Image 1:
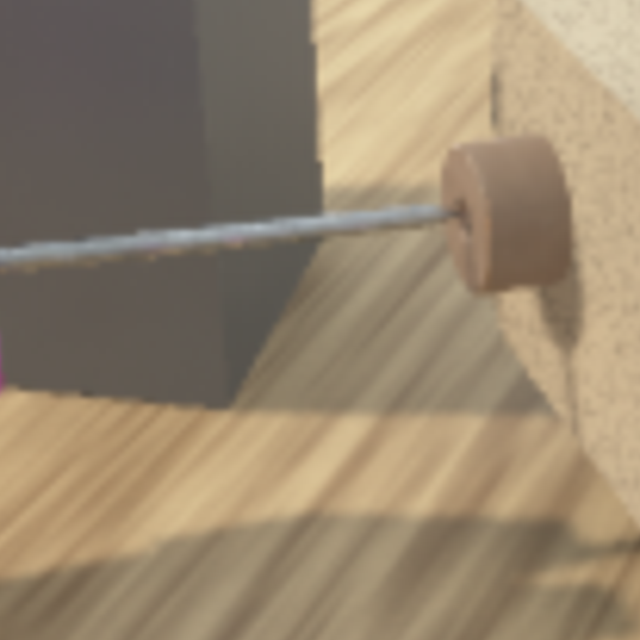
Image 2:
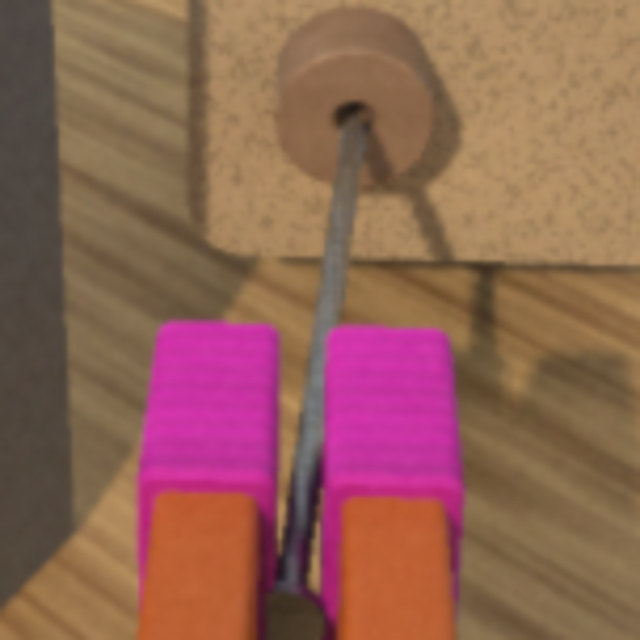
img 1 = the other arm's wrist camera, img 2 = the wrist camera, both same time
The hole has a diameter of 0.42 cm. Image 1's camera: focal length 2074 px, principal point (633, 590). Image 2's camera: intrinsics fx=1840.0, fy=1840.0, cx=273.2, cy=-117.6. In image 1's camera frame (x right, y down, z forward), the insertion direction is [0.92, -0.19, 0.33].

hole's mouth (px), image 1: (463, 220)
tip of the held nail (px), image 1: (462, 212)
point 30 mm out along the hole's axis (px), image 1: (193, 258)
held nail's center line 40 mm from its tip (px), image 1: (90, 251)
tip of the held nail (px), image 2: (355, 114)
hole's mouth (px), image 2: (354, 121)
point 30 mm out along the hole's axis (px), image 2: (358, 296)
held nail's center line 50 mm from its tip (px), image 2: (311, 439)
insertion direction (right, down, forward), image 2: [0.03, -0.40, 0.92]
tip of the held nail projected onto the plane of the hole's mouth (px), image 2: (355, 113)
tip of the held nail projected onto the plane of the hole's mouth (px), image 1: (463, 212)
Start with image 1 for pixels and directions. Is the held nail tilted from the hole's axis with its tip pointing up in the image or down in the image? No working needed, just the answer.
down
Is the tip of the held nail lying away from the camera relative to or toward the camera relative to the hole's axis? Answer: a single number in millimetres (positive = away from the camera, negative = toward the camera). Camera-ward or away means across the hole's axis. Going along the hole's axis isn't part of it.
-0.5
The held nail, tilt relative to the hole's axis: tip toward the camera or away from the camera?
toward
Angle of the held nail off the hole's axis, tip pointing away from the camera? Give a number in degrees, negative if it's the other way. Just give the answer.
-4
